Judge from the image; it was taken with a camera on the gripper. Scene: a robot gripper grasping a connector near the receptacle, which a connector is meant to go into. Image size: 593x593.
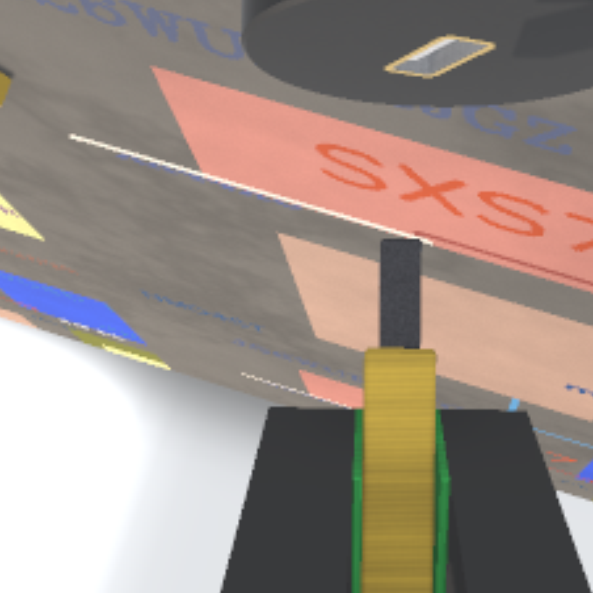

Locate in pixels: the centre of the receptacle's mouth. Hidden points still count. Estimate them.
(438, 57)

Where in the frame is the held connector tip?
(400, 246)

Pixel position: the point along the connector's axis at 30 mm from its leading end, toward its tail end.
(396, 510)

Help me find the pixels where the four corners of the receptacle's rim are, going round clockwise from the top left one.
(389, 68), (448, 37), (489, 45), (429, 75)

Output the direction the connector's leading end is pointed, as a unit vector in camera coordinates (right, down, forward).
[0.01, -1.00, -0.03]

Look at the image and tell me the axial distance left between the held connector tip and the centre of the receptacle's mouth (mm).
19.7 mm

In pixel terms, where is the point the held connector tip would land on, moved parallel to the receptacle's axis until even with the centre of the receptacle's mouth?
(402, 71)

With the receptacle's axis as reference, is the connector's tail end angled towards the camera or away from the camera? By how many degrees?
0°

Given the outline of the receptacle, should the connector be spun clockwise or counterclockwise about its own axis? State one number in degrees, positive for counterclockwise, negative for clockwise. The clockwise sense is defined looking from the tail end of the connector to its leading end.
-27

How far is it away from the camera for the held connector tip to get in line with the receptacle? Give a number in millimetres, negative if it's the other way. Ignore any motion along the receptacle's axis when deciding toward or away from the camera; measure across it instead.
-5.4

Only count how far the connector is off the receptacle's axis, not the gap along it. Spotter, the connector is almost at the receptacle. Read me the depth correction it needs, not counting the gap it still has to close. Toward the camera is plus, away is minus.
+5.4 mm

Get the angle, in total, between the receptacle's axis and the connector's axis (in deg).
0°
